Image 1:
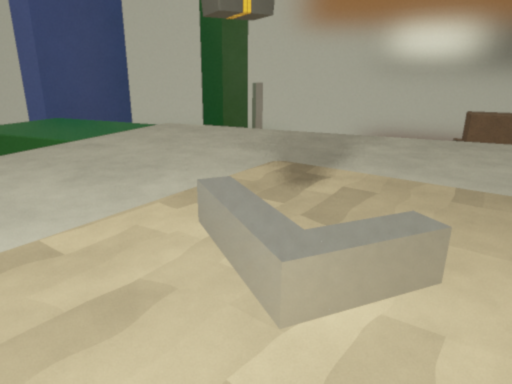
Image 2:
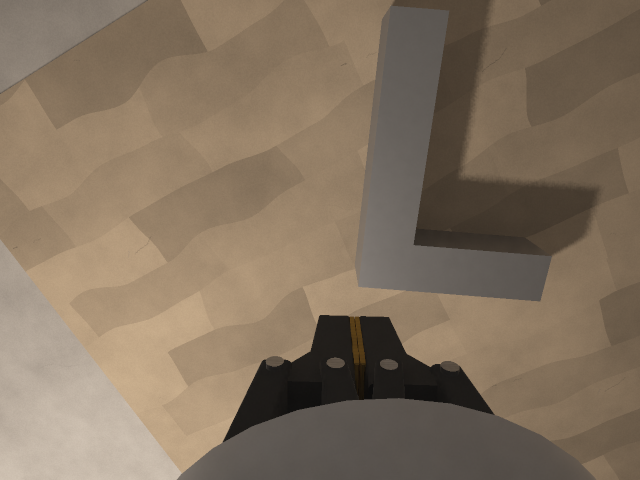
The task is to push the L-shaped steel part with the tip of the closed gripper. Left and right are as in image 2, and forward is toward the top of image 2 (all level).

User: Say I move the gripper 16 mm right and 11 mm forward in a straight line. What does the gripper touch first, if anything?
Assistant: Nothing
